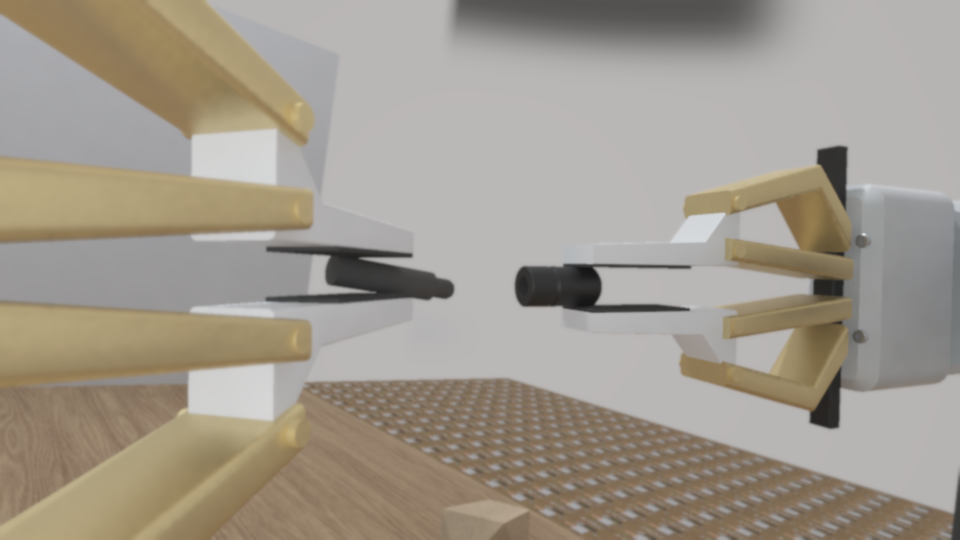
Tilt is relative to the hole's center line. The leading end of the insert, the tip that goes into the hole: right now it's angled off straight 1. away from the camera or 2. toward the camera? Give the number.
1

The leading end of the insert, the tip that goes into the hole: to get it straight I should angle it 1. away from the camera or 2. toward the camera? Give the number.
2

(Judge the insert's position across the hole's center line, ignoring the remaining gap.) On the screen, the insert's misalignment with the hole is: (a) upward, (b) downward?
(b) downward

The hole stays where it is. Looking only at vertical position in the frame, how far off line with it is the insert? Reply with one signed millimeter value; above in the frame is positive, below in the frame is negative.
-1.0 mm

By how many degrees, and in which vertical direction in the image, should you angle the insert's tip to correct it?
8° up

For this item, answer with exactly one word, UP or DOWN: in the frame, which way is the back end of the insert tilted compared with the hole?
UP
